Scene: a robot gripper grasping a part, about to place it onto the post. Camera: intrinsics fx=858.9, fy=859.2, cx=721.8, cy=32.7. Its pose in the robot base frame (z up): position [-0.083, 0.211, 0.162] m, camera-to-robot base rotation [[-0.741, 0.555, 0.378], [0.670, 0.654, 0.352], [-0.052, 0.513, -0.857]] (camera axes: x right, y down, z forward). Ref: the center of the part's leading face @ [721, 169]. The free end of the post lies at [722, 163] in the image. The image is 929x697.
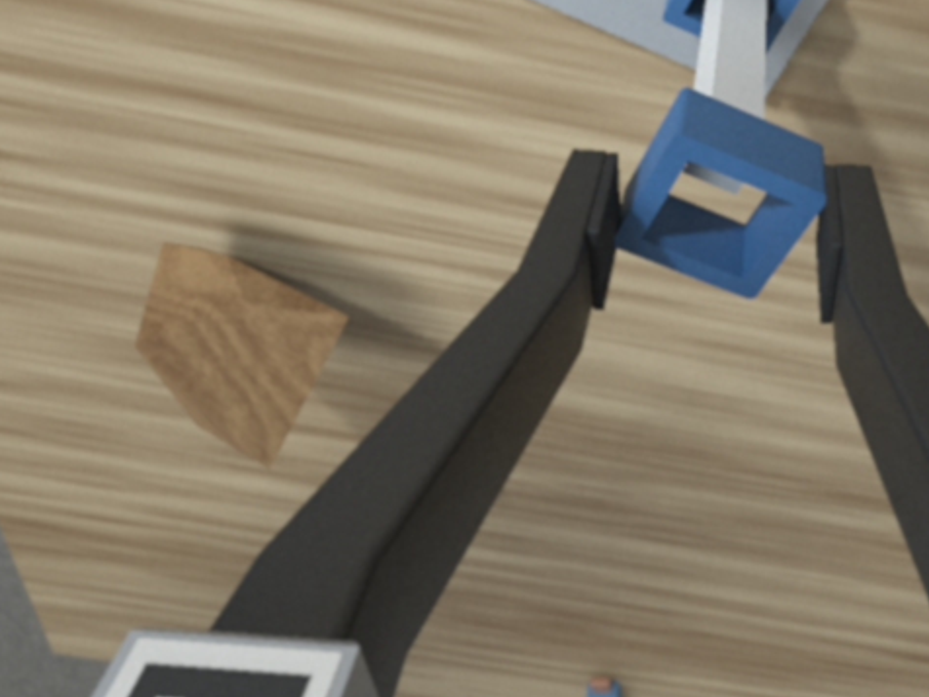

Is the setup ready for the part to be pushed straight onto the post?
Yes. It's lined up and straight, so slide it straight on.

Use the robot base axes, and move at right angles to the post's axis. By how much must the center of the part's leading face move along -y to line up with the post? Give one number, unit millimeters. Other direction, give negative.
0

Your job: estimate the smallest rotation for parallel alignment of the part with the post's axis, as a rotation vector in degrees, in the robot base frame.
[0, 0, 0]

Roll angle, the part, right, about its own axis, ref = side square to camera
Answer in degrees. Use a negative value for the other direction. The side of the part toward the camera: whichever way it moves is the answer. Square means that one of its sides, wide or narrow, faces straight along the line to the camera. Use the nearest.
22

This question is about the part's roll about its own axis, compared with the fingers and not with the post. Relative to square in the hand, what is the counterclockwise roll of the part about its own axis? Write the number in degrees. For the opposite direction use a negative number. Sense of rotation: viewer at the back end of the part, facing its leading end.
-24

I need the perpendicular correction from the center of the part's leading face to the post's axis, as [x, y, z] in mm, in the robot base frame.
[-0.5, -0.3, 0.0]

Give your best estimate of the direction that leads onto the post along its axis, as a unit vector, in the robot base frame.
[0.00, 0.00, -1.00]
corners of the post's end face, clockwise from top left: [708, 130], [763, 153], [736, 194], [682, 172]
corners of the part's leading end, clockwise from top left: [683, 83], [826, 144], [754, 245], [621, 192]
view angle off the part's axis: 40°
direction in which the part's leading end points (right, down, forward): [0.05, -0.51, 0.86]

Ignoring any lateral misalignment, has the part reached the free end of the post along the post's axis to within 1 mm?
yes
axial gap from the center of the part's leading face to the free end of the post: 1 mm
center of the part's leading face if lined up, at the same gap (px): [722, 166]
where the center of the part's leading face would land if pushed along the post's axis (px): [721, 166]
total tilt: 0°
